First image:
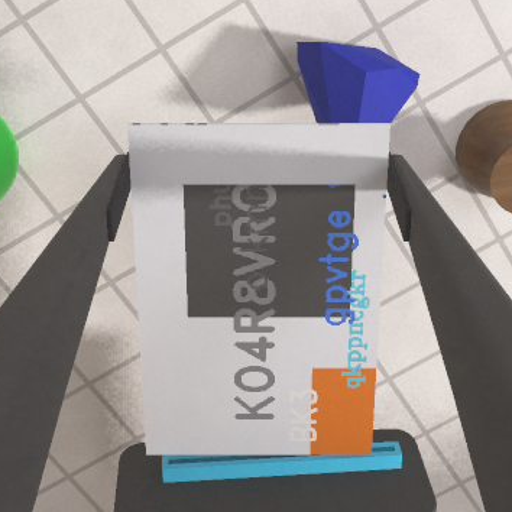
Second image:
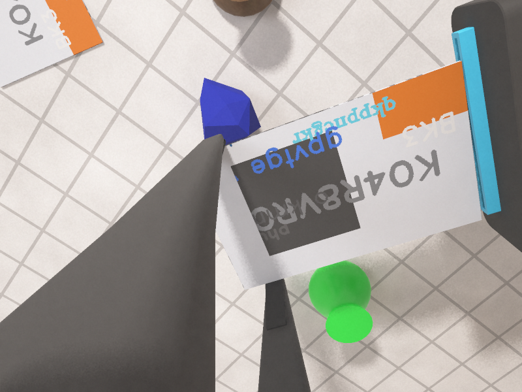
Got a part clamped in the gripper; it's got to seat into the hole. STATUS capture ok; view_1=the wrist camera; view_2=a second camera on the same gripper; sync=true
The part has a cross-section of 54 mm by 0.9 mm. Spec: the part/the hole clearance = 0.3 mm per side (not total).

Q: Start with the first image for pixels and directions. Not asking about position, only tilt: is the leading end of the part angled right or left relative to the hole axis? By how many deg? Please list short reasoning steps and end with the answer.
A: Leading end at [258, 454]
50 mm back along its center line: [258, 274]
If it were straight, that would be at [258, 274]
The difference has a component of 0.0 px right
At about 4.54 px/mm, that's 0.0 / 4.54 = 0.0 mm
Its tail end leans asin(0.0 / 50) = 0° that way
Answer: 0°
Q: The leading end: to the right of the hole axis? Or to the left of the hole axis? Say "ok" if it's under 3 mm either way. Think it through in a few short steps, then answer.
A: Leading end at [258, 454], hole at [282, 455]
Gap along the axis ≈ 0.2 mm
Pushed straight in, it lands at [258, 454]
Its miss has a component of 23.6 px left
Scale that way ≈ 4.16 px/mm
Offset = 23.6 / 4.16 = 5.7 mm
Answer: left
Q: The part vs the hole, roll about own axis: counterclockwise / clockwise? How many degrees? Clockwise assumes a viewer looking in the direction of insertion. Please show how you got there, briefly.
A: Across its leading end, its midline runs from [152, 454] to [365, 454]
Matched to the hole, that would run from [151, 460] to [364, 448]
So it's rolled about 4° clockwise
Answer: clockwise, 4°
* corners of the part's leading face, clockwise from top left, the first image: [152, 452], [365, 452], [365, 455], [152, 455]
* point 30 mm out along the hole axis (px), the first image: [283, 350]
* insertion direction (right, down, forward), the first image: [0.00, 0.94, 0.33]
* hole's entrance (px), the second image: [471, 130]
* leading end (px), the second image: [472, 147]
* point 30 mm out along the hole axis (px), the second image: [373, 163]
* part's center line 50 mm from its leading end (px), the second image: [316, 198]
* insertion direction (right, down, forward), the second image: [0.94, -0.31, -0.15]
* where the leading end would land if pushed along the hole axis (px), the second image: [472, 147]
